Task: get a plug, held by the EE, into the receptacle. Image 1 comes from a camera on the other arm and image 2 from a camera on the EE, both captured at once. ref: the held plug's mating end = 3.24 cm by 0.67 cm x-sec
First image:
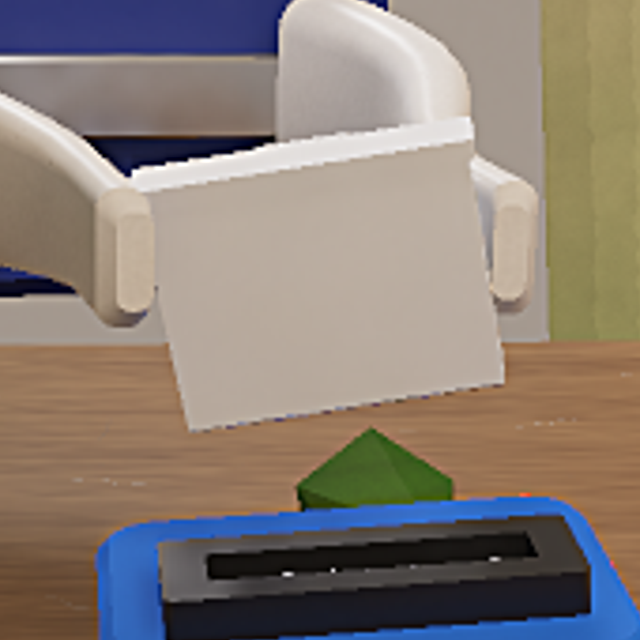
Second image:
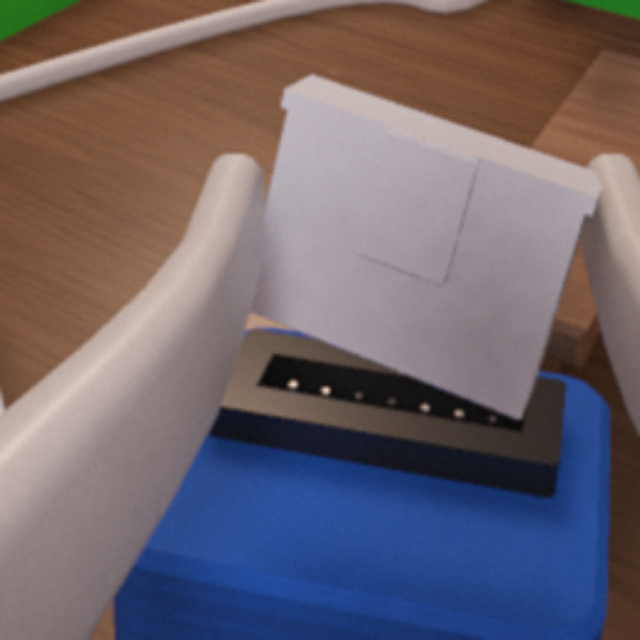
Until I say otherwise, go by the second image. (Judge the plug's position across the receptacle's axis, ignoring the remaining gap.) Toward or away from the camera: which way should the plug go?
Away from the camera
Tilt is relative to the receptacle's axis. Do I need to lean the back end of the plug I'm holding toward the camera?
Yes.
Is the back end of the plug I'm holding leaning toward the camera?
No.
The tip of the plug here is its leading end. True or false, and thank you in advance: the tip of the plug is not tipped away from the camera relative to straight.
True
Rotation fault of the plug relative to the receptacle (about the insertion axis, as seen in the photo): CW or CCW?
CW
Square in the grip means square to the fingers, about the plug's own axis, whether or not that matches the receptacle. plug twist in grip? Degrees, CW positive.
+17°
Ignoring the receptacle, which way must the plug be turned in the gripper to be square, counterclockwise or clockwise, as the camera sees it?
It must be turned counterclockwise in the gripper.
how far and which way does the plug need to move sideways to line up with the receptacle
1.0 mm right
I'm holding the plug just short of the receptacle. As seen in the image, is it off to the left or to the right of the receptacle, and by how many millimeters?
To the left, 1.0 mm
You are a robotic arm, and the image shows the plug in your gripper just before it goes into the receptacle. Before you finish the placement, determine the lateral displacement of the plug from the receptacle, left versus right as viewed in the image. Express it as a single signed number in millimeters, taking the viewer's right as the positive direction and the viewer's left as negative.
-1.0 mm
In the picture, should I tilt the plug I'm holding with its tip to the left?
No
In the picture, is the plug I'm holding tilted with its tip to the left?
Yes
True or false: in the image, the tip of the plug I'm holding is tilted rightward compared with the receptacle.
False
